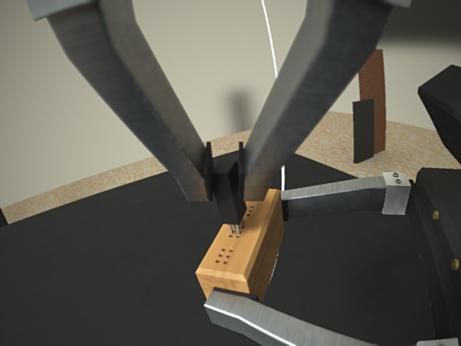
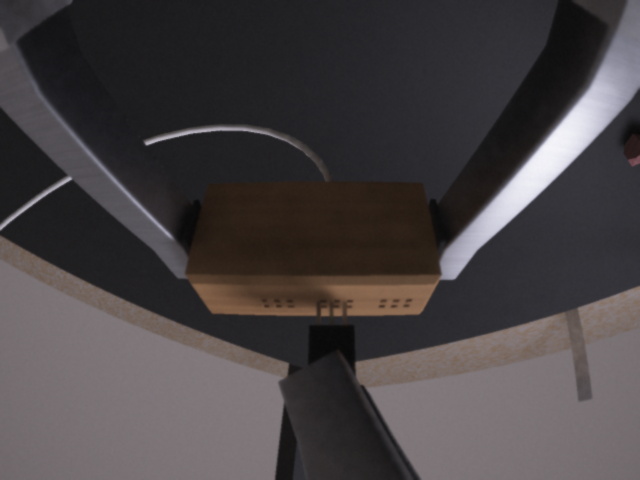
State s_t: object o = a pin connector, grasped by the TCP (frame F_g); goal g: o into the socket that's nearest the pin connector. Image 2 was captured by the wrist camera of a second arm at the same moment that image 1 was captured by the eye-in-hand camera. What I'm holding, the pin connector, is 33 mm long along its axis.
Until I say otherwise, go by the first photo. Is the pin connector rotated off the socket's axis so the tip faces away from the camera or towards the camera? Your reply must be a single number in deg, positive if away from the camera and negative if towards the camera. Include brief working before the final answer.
If it were straight, the pin connector would be seen about 51° from end-on
It's seen about 51° from end-on
Its tail end leans 51 - 51 = 0°
Answer: 0

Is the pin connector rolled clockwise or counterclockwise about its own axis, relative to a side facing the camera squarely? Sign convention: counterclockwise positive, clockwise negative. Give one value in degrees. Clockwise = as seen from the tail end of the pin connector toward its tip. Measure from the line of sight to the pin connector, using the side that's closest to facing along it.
-27

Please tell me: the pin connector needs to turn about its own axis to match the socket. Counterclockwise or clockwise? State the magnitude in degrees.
0°

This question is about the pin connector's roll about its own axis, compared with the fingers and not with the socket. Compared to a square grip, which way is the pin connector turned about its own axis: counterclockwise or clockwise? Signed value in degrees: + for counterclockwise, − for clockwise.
-19

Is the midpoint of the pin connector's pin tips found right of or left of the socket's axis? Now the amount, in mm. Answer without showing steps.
Right, 0.6 mm

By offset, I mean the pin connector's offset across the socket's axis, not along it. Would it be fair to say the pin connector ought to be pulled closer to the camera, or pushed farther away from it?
pulled

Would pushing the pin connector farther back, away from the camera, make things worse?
Yes
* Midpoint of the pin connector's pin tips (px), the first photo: [238, 229]
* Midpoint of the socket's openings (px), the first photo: [237, 231]
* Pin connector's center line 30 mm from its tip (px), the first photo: [224, 172]
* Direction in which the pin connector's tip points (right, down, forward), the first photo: [0.18, 0.87, 0.46]
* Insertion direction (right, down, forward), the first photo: [0.17, 0.87, 0.46]
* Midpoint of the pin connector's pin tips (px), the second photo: [331, 304]
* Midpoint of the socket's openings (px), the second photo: [336, 304]
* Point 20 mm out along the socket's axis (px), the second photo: [337, 376]
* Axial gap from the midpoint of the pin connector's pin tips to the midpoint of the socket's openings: 0.2 mm
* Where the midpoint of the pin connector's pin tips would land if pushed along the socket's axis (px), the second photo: [331, 304]
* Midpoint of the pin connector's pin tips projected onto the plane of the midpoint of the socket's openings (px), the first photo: [238, 229]
